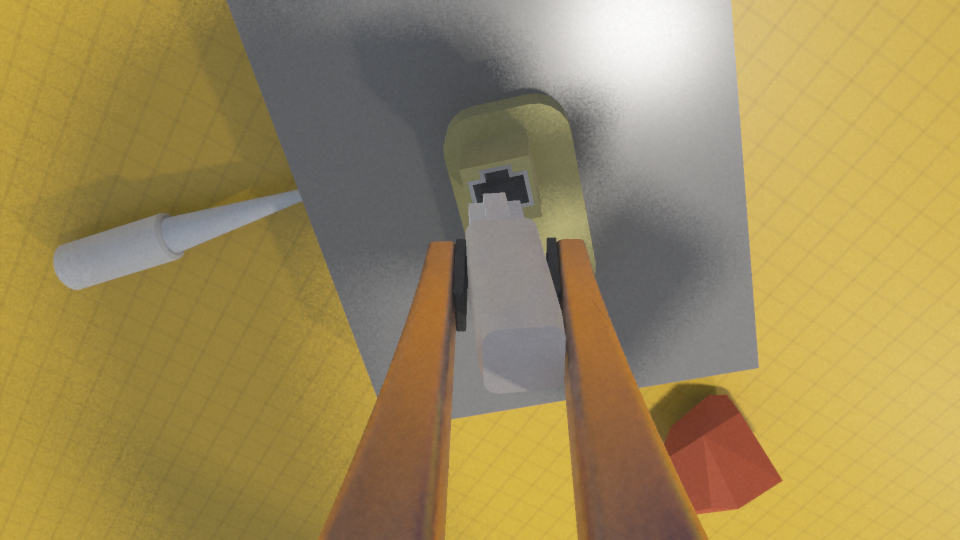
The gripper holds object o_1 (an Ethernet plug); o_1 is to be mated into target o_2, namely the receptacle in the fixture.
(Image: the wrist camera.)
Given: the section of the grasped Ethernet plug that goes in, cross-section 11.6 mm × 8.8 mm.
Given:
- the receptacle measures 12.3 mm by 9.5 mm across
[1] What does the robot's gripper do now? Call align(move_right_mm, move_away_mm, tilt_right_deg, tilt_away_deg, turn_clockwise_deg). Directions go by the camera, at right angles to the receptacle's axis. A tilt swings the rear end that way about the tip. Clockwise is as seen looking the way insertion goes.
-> align(1.5, -0.4, -6, -3, -12)

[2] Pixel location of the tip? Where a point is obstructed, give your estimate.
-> (494, 214)

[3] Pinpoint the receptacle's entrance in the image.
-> (501, 193)

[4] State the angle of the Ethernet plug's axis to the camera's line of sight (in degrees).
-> 29

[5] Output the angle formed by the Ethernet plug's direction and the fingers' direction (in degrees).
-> 11

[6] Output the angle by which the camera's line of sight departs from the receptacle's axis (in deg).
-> 24

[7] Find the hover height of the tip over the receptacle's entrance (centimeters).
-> 1.1

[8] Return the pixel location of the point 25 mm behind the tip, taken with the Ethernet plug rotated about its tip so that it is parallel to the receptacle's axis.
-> (492, 268)

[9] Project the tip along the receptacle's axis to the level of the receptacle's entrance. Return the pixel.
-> (494, 194)

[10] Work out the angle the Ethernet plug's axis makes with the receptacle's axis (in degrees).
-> 7
